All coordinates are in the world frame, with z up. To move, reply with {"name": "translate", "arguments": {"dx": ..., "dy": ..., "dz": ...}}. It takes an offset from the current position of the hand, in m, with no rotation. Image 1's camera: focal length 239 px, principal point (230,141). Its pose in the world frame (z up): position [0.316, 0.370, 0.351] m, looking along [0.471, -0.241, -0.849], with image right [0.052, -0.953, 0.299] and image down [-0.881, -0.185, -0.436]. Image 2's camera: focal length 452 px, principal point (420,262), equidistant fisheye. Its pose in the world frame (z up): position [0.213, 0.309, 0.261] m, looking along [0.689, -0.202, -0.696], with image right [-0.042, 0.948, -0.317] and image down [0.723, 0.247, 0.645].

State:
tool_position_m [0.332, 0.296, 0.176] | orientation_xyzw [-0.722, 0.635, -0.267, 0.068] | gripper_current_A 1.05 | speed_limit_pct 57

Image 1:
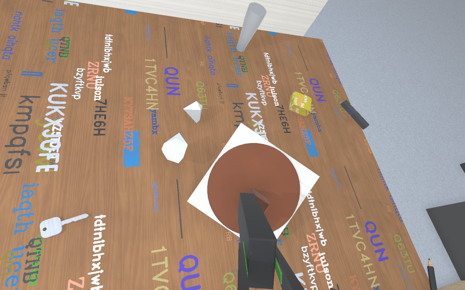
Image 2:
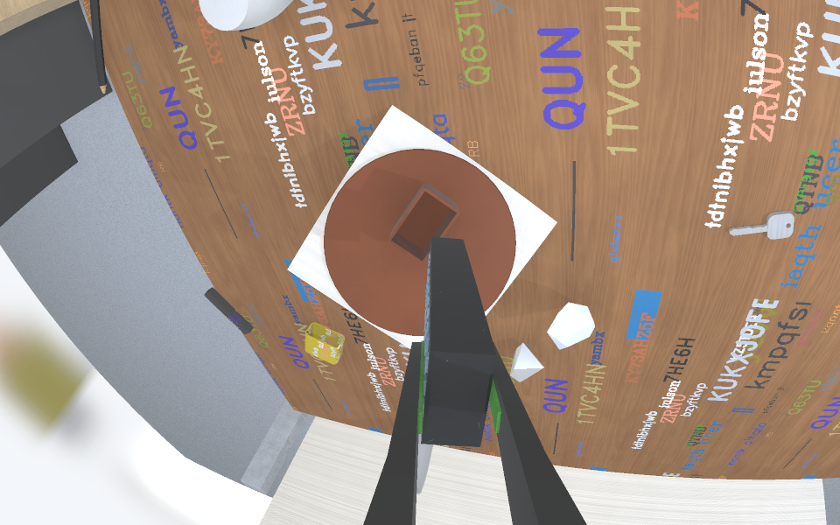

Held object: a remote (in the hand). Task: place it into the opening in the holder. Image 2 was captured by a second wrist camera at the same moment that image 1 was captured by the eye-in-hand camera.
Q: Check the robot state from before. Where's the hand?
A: [0.332, 0.296, 0.176]
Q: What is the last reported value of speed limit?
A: 57%
